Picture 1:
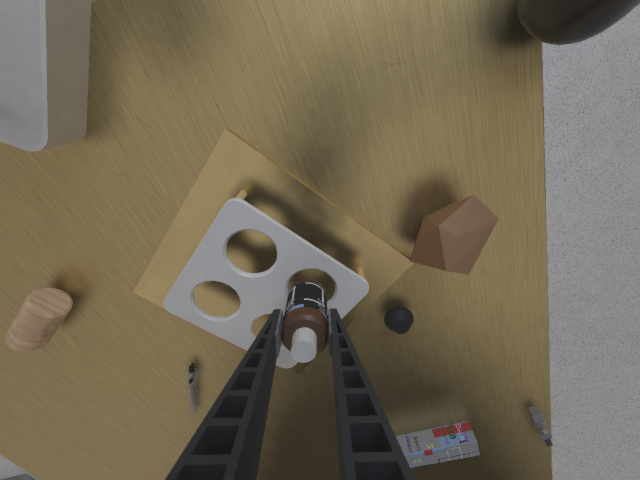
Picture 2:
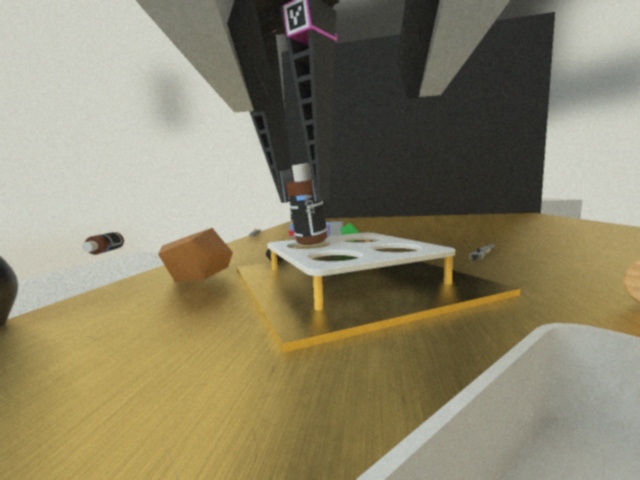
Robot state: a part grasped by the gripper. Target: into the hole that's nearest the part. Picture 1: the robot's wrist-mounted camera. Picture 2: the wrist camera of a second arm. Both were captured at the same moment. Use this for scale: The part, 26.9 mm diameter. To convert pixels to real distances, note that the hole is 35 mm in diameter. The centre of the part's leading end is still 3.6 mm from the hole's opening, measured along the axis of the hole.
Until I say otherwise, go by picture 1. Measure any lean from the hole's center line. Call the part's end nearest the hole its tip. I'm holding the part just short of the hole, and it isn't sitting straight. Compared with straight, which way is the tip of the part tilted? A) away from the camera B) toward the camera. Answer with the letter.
A
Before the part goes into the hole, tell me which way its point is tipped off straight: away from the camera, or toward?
Away
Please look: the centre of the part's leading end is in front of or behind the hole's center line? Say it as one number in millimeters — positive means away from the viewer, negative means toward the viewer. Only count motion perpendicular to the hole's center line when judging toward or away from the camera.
+1.2
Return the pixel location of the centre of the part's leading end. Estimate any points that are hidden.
(307, 294)
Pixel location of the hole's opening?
(311, 290)
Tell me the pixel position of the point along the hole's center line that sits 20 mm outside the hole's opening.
(310, 308)
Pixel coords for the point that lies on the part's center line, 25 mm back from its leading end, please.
(306, 313)
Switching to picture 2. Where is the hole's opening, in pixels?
(308, 244)
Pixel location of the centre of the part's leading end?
(312, 240)
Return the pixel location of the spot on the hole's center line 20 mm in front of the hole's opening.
(307, 221)
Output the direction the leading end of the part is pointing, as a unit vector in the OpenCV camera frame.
[0.14, 0.95, 0.29]
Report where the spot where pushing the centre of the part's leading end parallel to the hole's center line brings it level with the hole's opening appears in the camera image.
(312, 244)
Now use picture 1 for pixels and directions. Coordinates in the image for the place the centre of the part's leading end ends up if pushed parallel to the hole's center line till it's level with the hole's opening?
(307, 291)
